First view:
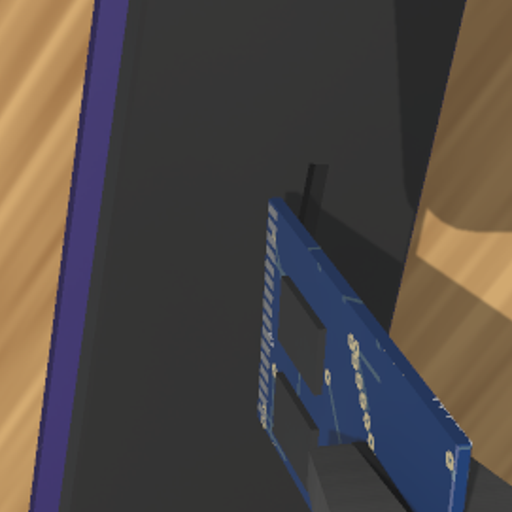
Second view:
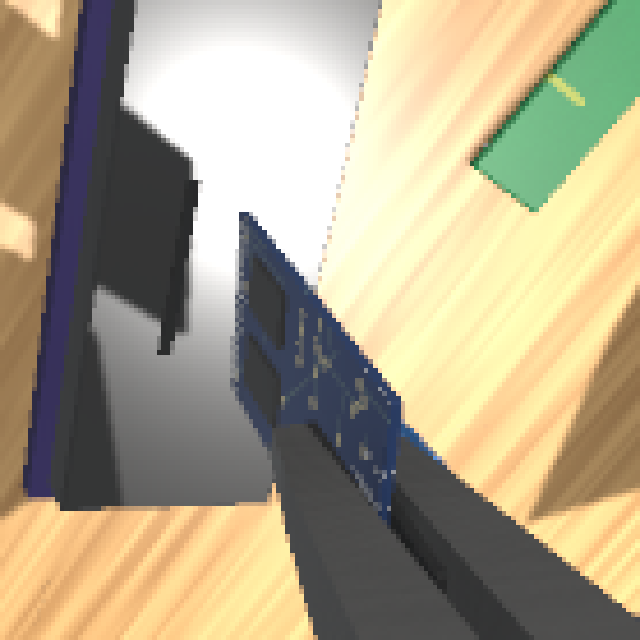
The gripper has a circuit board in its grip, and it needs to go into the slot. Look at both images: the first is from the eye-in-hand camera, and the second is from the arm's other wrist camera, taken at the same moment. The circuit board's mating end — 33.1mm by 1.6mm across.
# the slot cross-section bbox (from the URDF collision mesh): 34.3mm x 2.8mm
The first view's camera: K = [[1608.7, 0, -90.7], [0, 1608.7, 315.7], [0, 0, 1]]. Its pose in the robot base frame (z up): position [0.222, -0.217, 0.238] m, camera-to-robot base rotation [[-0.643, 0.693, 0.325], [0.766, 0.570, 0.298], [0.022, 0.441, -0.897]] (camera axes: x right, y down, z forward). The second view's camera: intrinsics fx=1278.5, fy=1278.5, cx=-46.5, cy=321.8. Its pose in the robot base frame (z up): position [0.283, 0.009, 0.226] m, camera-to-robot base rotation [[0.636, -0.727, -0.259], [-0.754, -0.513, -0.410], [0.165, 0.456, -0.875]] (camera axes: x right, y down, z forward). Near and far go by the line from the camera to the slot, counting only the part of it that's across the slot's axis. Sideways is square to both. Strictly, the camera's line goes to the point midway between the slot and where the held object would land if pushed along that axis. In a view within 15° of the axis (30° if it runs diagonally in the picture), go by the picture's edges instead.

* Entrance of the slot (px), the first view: (296, 276)
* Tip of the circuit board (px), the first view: (268, 309)
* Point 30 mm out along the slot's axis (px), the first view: (353, 376)
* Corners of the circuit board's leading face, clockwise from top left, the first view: (268, 197), (280, 196), (268, 414), (257, 415)
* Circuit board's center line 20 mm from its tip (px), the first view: (315, 381)
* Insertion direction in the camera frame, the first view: [-0.02, -0.44, 0.90]
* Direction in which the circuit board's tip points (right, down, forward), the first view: [-0.09, -0.45, 0.89]
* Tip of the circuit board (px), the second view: (239, 301)
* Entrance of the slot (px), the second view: (178, 270)
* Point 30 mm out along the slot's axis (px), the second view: (239, 350)
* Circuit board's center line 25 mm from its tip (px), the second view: (287, 373)
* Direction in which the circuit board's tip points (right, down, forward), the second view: [-0.09, -0.45, 0.89]
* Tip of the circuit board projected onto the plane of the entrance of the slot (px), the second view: (215, 271)
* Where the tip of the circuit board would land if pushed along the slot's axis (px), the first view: (249, 272)
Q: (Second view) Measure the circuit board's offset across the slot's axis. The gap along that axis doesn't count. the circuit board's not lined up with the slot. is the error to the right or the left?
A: to the right
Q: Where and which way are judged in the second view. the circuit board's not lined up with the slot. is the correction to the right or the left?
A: to the left
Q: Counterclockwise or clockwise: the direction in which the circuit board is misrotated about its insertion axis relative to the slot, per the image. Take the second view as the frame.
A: counterclockwise
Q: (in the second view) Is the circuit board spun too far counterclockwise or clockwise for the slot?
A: Counterclockwise
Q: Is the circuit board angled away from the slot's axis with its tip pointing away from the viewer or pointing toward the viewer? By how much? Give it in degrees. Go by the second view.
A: Away, 3°
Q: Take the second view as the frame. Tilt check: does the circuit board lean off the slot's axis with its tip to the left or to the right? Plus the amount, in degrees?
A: Right, 3°
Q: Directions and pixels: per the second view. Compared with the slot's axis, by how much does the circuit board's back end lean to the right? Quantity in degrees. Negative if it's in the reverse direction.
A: -3
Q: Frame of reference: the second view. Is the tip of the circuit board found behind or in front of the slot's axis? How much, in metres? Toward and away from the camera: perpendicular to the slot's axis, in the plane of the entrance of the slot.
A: Behind, 0.0049 m
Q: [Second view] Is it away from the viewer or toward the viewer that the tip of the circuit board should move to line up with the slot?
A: Toward
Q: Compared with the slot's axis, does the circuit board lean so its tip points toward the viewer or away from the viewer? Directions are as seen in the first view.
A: Toward
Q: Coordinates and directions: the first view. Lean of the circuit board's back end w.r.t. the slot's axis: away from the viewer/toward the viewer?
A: Away
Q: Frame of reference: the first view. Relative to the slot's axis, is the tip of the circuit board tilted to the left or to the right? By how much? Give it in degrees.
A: Left, 3°
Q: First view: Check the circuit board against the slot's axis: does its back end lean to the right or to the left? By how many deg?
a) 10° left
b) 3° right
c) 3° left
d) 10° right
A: b
